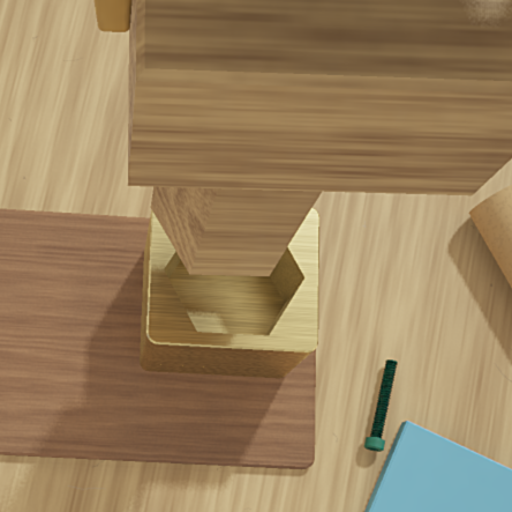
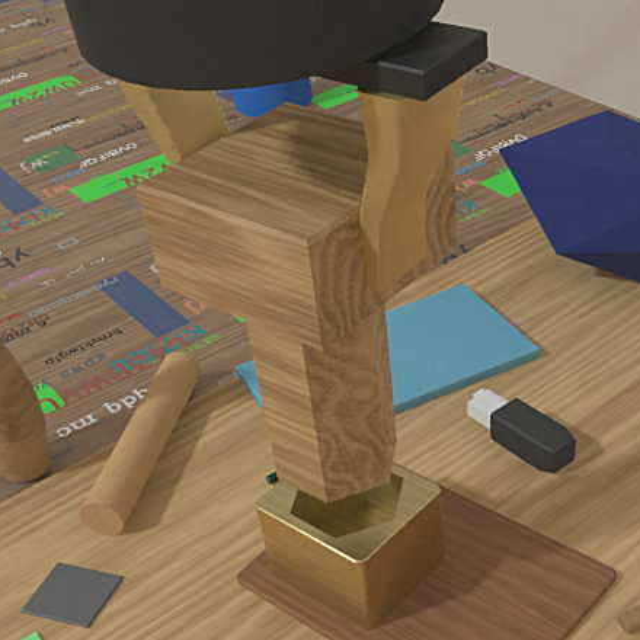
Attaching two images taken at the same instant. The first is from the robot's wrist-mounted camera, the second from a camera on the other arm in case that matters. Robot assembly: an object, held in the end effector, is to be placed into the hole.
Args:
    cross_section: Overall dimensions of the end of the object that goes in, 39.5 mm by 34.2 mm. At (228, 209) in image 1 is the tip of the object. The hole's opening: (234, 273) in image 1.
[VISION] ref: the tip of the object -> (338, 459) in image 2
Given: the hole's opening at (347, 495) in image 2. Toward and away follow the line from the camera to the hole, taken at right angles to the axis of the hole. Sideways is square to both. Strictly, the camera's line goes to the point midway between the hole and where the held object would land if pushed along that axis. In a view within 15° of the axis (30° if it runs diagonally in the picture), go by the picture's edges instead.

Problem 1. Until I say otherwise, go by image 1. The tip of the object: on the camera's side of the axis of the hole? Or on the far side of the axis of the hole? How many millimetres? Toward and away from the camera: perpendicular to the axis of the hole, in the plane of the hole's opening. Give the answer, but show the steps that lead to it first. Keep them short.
Image 1: tip at (228, 209), hole at (234, 273)
Image 2: tip at (338, 459), hole at (347, 495)
Let g be the gap along the axis, d the offset away from image 1's camera, and s the offset to the right in image 1
s ≈ -8.4 mm
In image 1 it looks 13.1 mm out along the axis: 0.39 g + 0.92 d + 0.05 s = 13.1
In image 2 it looks 11.5 mm out along the axis: 0.74 g - 0.24 d + 0.63 s = 11.5
Solving: g = 24.1 mm, d = 4.5 mm
Answer: far side, 4.5 mm
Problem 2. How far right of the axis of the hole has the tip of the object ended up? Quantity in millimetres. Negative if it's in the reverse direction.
-8.4
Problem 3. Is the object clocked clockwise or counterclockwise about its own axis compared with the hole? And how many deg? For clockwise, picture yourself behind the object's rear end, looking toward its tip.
counterclockwise, 2 degrees
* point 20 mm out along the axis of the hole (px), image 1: (249, 245)
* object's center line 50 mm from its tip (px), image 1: (274, 91)
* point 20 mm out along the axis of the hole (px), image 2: (340, 449)
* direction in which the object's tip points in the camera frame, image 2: [0.07, 0.70, 0.71]
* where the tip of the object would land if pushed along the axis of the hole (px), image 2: (347, 515)
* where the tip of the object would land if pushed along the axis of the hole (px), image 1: (213, 247)
